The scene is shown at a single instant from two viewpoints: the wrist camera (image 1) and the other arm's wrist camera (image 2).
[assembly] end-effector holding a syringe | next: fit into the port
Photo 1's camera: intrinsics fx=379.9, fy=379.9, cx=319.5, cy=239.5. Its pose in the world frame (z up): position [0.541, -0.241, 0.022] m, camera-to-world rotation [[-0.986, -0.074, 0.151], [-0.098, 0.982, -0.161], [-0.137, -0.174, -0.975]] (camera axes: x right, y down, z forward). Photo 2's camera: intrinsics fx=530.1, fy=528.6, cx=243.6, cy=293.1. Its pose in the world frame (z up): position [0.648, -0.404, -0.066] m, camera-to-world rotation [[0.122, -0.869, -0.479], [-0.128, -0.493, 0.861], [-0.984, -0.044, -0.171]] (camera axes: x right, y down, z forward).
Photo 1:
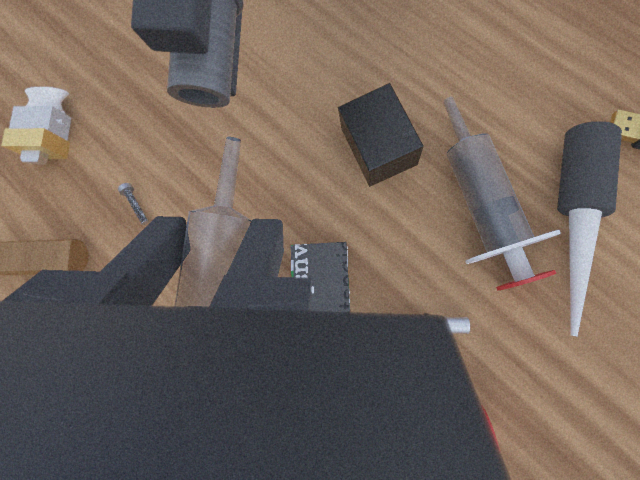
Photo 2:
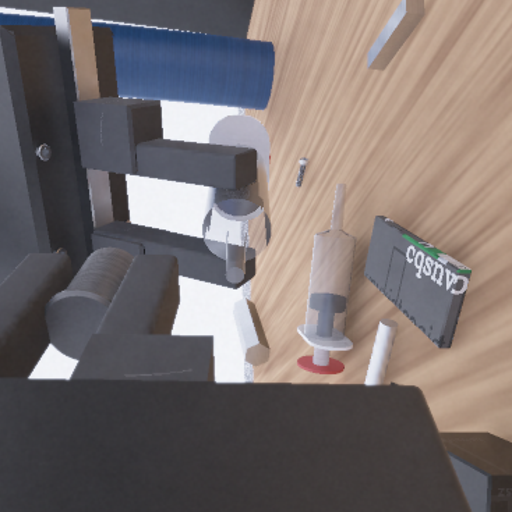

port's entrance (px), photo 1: (199, 97)
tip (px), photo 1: (233, 139)
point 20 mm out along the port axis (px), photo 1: (192, 180)
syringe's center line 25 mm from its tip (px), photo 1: (221, 216)
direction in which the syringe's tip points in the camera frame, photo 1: [0.14, -0.99, 0.03]
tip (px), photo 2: (235, 275)
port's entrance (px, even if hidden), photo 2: (113, 274)
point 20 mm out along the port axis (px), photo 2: (131, 241)
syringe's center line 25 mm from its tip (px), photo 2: (236, 231)
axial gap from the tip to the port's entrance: 2.0 mm
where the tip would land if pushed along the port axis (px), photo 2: (234, 279)
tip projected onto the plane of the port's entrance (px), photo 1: (234, 132)
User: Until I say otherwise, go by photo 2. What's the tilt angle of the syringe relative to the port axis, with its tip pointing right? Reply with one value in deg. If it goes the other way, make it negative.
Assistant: 3
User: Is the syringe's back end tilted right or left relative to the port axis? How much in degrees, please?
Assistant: 3 deg left
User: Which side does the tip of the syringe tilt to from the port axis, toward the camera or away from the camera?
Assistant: away
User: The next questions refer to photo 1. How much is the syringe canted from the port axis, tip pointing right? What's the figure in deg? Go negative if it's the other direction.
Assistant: 4
